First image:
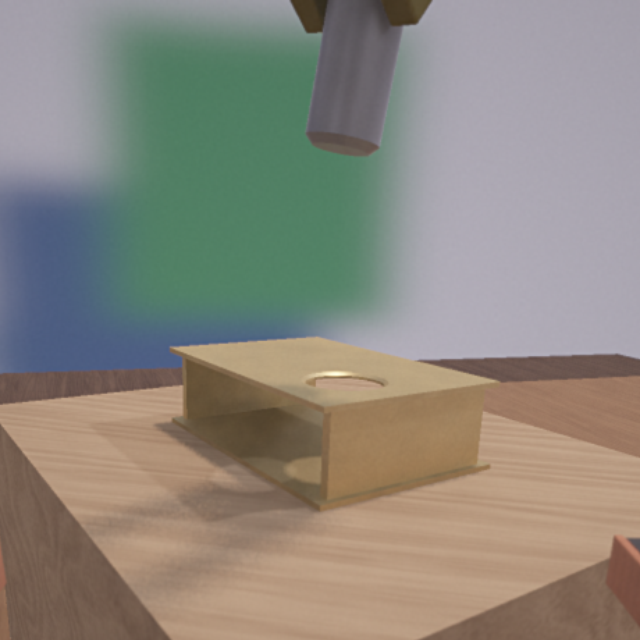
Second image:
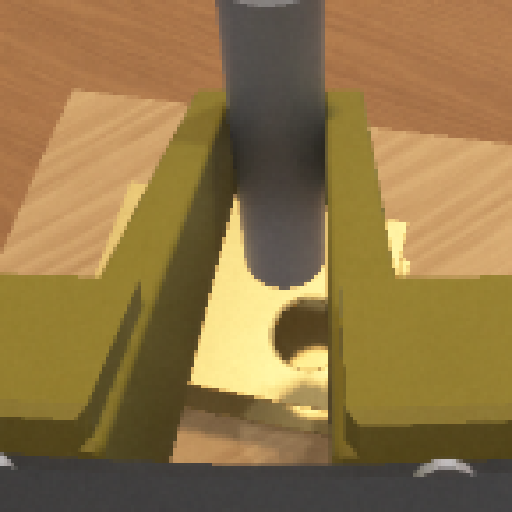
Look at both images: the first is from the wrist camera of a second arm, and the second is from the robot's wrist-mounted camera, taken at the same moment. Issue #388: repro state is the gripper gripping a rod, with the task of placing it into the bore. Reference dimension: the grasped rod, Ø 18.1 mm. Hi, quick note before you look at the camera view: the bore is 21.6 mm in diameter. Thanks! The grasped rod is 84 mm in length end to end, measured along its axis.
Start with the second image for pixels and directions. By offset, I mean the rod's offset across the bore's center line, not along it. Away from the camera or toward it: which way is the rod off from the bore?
toward

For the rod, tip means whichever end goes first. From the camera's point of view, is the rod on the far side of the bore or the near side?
The near side

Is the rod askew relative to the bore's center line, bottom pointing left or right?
Left

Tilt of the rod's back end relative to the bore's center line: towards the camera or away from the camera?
Away

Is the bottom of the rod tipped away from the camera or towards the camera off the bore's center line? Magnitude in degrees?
5° towards
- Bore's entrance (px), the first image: (344,380)
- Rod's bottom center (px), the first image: (340,149)
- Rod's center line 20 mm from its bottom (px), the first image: (357,59)
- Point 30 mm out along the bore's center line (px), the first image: (350,267)
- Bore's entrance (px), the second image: (310,332)
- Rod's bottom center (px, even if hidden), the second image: (285,259)
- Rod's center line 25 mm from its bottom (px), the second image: (281,190)
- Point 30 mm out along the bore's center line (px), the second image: (296,285)
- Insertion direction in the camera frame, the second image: [0.09, 0.60, 0.80]
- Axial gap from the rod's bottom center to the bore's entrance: 57.8 mm
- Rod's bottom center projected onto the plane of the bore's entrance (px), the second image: (314,355)
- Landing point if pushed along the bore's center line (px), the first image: (330,385)

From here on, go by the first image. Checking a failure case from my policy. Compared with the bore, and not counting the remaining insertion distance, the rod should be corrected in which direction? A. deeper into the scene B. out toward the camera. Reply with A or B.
A

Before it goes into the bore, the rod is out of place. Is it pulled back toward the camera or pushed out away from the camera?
Pulled back

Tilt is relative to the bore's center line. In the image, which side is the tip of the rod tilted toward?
Left

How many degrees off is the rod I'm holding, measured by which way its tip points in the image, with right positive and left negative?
-9°
